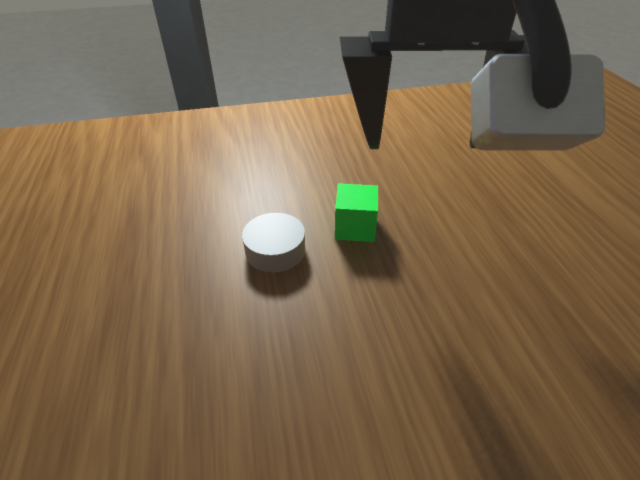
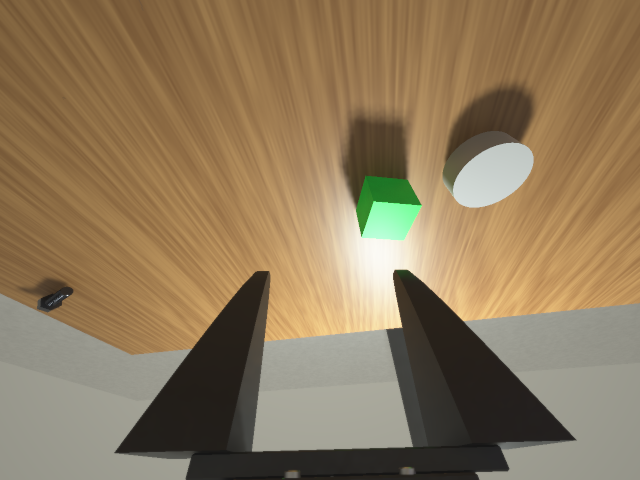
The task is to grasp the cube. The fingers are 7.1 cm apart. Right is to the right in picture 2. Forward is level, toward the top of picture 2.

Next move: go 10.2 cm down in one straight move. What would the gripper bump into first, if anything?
The cube
